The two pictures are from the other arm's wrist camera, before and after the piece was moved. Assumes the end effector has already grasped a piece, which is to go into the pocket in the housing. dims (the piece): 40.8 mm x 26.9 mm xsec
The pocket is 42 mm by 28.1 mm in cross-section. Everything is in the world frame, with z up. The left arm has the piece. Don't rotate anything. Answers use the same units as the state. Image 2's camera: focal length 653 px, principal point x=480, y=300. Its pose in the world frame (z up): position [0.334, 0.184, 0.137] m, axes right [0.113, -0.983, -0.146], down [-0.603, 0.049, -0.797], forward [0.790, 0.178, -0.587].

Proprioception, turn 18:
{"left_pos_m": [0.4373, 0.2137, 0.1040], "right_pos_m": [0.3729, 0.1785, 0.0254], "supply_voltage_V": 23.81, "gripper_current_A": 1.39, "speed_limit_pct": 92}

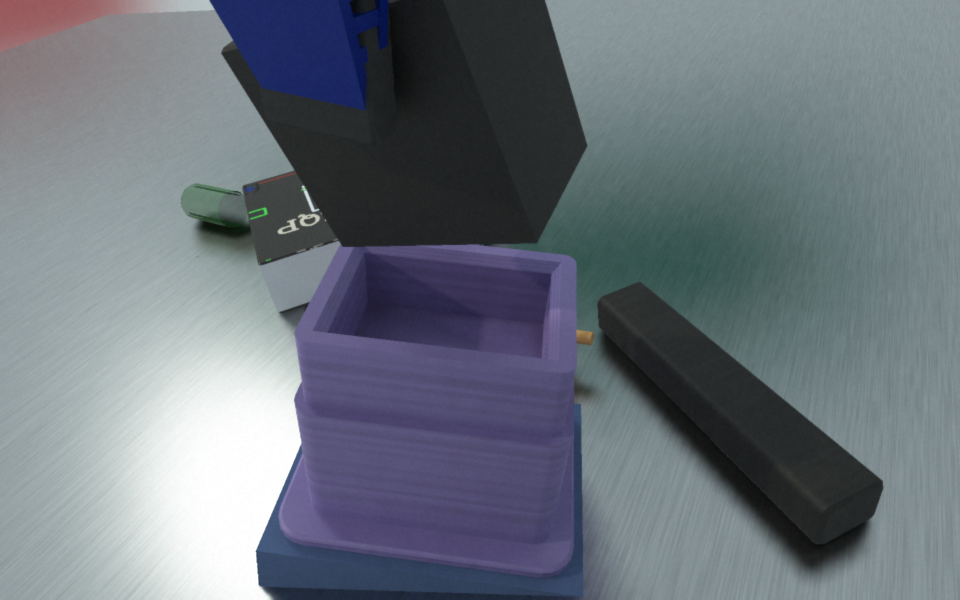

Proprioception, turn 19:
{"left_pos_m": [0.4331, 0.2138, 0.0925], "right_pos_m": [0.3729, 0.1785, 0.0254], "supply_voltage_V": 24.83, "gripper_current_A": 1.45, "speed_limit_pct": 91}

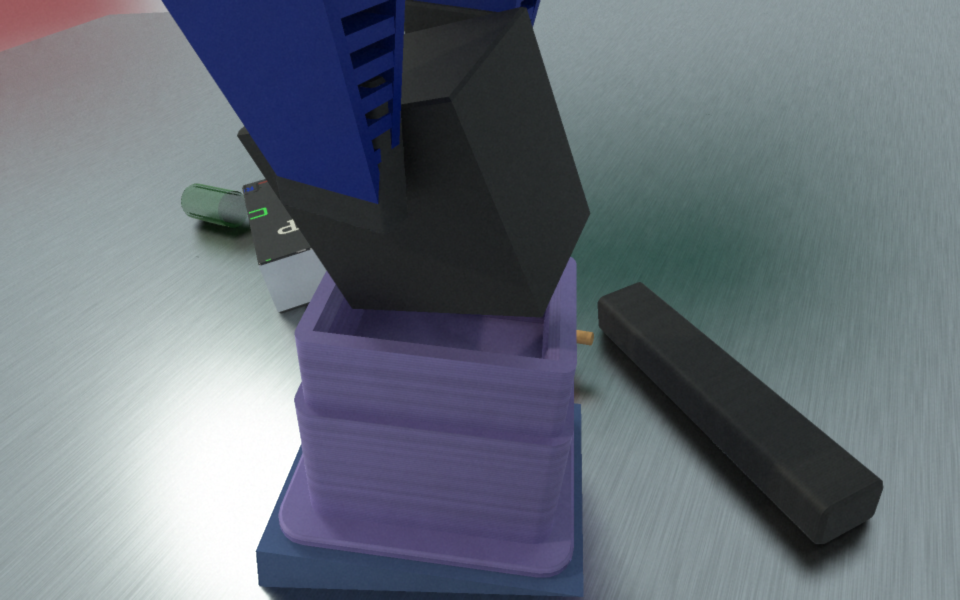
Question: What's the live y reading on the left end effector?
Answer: 0.2138
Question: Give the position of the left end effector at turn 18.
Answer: [0.4373, 0.2137, 0.1040]
